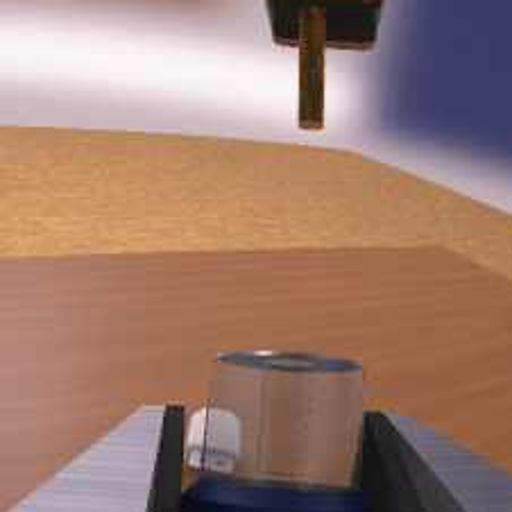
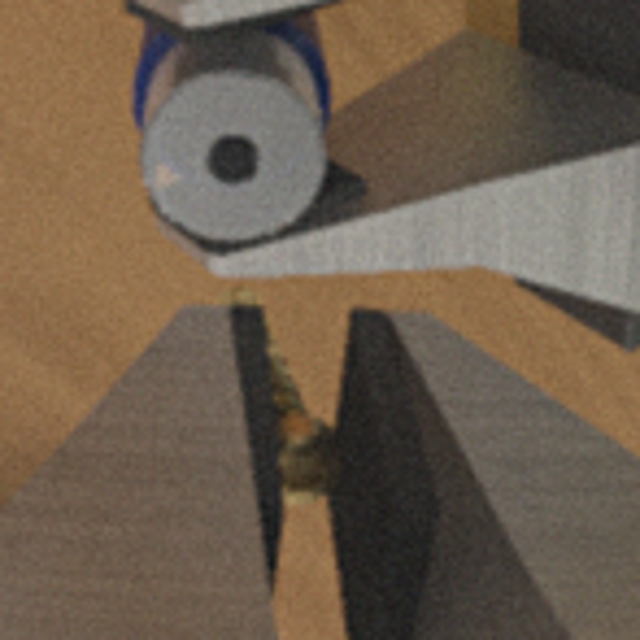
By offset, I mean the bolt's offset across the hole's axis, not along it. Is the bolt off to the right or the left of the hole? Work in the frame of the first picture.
It's off to the right.
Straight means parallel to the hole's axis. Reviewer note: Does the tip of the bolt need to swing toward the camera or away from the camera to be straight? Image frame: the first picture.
The tip needs to swing 12° toward the camera.
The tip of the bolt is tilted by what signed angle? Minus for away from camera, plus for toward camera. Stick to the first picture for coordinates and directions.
-12°
